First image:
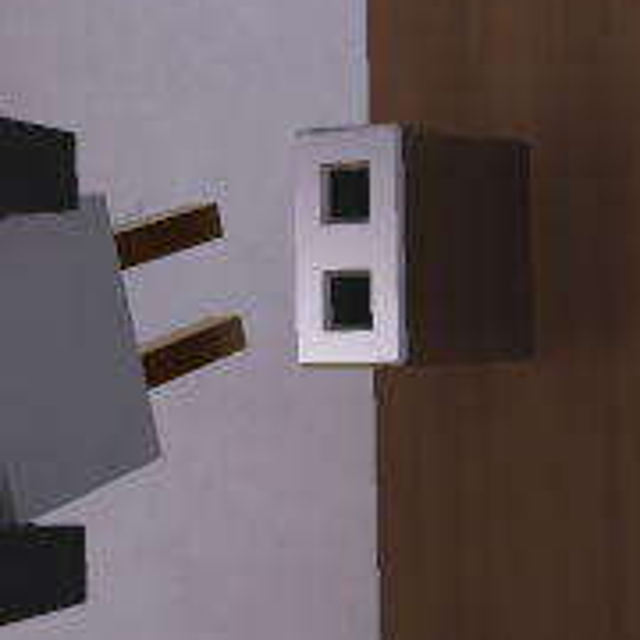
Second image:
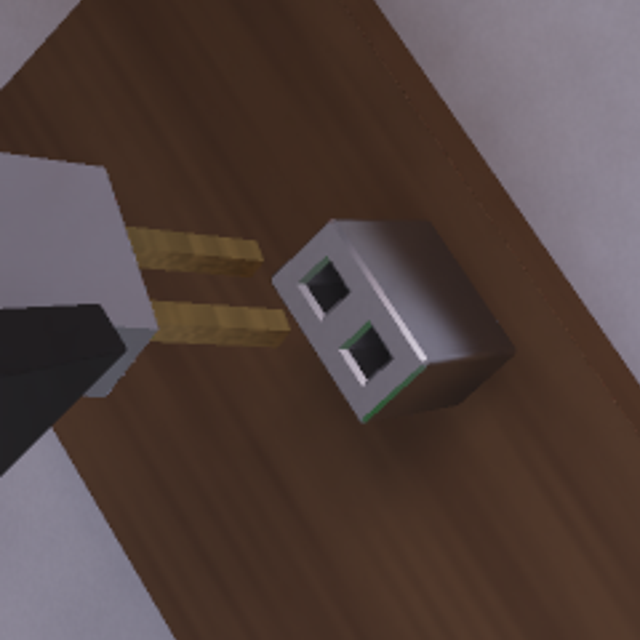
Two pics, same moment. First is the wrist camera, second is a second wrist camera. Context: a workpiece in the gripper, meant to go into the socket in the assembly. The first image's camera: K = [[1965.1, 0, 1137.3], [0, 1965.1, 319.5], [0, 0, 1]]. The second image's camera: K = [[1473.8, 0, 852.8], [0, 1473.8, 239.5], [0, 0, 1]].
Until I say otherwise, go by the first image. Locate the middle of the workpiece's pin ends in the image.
(216, 276)
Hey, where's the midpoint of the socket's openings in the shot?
(345, 246)
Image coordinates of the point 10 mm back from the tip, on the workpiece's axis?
(121, 311)
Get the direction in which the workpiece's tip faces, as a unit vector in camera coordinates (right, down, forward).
[0.17, -0.25, 0.95]
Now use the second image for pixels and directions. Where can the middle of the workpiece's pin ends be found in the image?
(266, 293)
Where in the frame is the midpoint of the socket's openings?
(344, 320)
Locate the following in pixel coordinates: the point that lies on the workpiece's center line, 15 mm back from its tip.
(101, 280)
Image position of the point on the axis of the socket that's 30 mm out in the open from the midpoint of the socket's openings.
(88, 341)
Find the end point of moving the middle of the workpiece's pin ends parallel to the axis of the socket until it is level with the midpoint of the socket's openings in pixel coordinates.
(344, 289)
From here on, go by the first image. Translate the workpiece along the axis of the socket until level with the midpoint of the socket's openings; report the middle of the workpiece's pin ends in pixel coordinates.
(326, 279)
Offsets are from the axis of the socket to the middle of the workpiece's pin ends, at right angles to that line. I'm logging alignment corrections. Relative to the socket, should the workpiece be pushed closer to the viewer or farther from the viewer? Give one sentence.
It should be pushed closer to the viewer.
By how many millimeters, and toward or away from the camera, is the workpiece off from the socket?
2 mm away from the camera.
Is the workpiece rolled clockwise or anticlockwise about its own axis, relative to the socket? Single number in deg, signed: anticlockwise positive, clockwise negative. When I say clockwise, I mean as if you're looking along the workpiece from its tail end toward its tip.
0
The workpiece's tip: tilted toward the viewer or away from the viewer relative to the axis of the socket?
away
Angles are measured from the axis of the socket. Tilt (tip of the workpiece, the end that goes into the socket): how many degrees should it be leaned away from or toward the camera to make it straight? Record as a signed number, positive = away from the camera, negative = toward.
-10°
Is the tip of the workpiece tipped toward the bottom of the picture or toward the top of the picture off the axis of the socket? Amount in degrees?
14° up
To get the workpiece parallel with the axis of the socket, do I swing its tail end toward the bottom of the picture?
no
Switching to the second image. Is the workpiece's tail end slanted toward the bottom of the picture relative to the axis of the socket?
no
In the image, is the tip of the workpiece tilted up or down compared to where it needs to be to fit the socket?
down
